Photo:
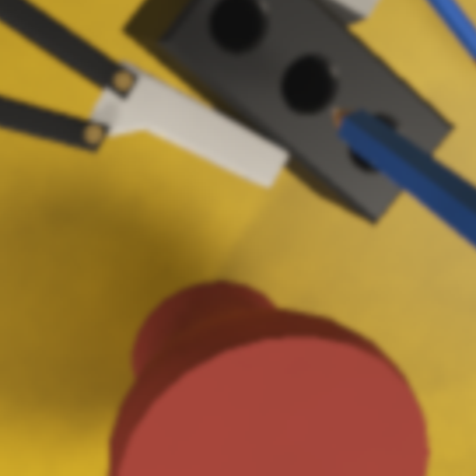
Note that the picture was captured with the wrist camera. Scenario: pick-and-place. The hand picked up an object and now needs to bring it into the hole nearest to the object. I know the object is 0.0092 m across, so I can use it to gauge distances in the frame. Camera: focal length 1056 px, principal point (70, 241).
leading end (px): (333, 111)
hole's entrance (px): (309, 84)
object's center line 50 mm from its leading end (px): (408, 166)
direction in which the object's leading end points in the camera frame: [-0.05, -0.33, 0.94]
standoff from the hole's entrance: 10 mm
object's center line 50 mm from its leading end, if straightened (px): (447, 150)
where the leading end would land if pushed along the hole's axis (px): (315, 104)
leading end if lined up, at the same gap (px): (328, 90)
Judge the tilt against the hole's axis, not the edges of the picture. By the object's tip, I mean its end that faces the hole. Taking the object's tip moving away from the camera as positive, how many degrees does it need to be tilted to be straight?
-7°
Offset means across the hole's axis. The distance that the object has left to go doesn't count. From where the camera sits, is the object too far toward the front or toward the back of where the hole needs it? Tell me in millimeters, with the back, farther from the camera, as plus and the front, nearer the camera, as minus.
+3 mm
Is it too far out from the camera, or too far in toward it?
Too far out from the camera, 3 mm.
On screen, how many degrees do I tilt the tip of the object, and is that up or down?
6°, down
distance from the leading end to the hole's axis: 5 mm
